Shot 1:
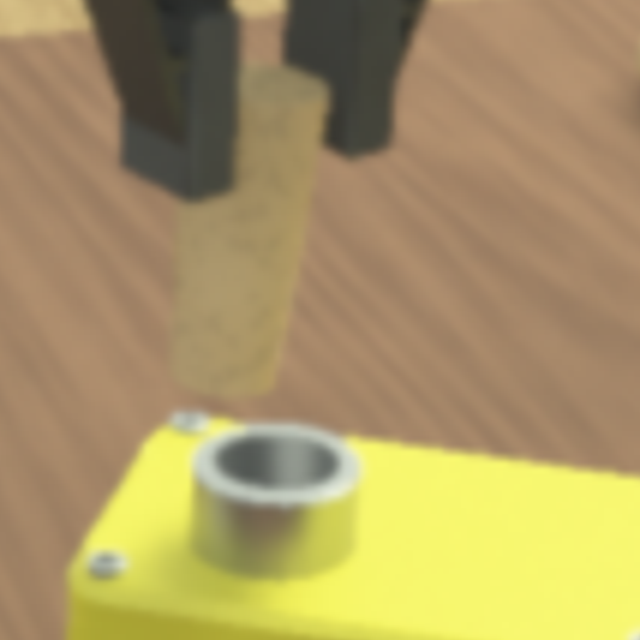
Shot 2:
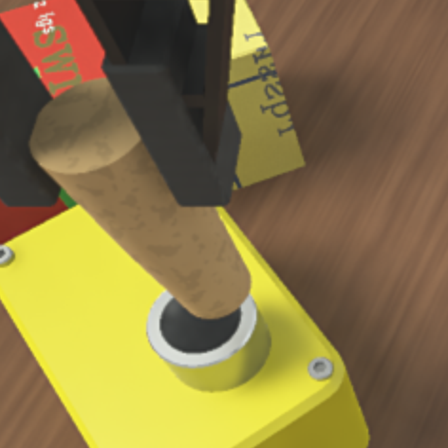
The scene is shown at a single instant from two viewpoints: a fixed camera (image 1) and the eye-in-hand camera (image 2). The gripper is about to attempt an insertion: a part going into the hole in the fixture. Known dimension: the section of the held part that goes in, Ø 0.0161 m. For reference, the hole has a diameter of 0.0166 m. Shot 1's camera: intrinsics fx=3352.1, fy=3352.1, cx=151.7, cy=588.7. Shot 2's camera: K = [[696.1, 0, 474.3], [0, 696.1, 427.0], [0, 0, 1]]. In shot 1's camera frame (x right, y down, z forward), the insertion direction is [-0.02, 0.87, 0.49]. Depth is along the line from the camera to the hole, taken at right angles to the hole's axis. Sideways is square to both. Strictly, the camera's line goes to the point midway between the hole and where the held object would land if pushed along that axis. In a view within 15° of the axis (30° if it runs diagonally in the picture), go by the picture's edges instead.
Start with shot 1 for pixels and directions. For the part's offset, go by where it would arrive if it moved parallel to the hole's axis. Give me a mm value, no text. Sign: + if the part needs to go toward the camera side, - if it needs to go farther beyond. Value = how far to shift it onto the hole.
-3.9

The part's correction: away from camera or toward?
Away from the camera.

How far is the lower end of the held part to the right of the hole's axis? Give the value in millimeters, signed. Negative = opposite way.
-7.5

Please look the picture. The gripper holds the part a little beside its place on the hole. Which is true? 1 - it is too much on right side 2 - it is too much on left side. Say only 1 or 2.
2

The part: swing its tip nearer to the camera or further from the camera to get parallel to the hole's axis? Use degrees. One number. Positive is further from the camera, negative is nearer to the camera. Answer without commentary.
3.6

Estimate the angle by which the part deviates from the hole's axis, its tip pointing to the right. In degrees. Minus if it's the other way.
-4.5
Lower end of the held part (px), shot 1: [222, 376]
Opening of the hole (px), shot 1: [277, 461]
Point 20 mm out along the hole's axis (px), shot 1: [283, 320]
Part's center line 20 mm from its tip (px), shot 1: [240, 227]
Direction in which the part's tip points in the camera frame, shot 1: [-0.10, 0.90, 0.43]
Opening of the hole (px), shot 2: [200, 318]
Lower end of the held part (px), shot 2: [217, 287]
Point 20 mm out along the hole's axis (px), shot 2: [159, 258]
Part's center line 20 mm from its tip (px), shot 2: [161, 216]
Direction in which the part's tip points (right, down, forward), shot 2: [0.10, 0.39, 0.92]
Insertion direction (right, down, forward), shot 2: [0.00, 0.38, 0.92]
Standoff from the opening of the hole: 13.6 mm
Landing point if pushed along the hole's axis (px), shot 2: [239, 325]
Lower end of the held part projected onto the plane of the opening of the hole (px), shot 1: [218, 472]

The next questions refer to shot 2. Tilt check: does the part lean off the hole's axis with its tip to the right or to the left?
Right
